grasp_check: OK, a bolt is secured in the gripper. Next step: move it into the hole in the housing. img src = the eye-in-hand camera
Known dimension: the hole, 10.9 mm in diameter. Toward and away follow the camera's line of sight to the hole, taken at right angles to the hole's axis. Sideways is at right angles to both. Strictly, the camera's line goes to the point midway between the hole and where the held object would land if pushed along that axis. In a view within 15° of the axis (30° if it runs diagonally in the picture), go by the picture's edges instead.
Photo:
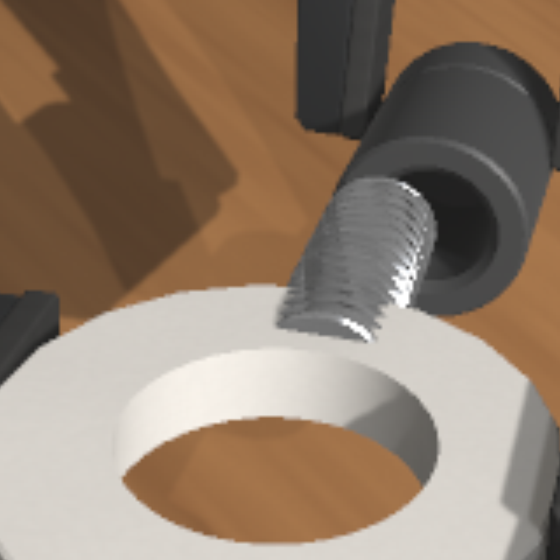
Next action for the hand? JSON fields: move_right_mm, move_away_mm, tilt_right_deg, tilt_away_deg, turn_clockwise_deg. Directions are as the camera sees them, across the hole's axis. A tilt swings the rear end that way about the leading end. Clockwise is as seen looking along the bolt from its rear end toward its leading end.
{"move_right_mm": 3.9, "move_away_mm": 0.8, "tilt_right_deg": -2, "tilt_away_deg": -1, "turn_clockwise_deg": 0}
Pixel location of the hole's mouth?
[427, 230]
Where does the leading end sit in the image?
[380, 224]
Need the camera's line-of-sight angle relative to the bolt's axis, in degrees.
31
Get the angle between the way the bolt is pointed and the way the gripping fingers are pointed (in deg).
1
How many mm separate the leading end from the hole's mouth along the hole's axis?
3.7 mm
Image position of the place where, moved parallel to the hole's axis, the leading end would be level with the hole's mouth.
[390, 205]
